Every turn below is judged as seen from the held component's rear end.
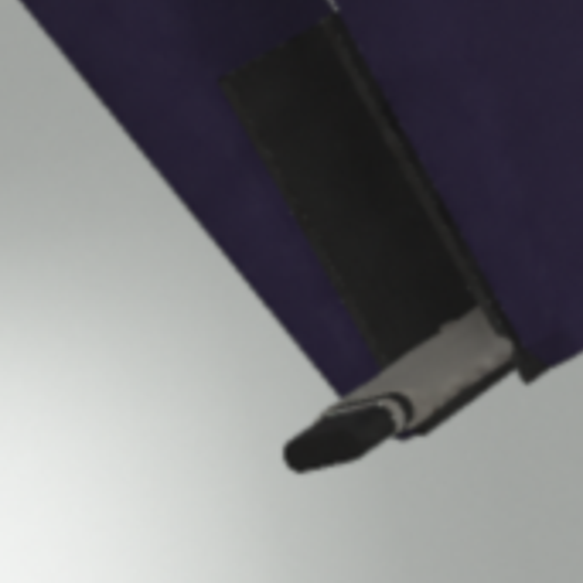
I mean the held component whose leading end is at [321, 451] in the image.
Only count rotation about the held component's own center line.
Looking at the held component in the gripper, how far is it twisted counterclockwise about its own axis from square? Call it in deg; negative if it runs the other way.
11
